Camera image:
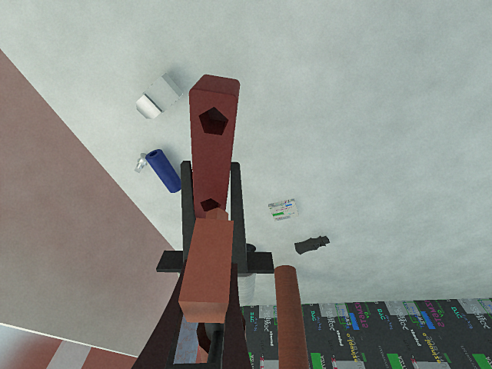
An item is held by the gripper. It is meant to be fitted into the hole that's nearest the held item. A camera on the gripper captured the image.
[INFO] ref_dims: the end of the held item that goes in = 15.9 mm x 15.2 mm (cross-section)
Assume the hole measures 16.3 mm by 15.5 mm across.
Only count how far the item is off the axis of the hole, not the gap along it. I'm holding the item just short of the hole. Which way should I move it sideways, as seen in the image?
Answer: Left.

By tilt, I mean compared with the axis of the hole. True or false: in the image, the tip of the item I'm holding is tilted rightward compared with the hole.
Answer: False

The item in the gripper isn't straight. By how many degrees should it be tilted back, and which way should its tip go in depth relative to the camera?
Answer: 4°, tip away from the camera

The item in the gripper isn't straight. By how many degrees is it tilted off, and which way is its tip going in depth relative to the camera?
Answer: 4°, tip toward the camera

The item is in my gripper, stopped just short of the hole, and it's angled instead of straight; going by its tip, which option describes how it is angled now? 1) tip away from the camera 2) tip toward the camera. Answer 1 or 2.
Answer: 2
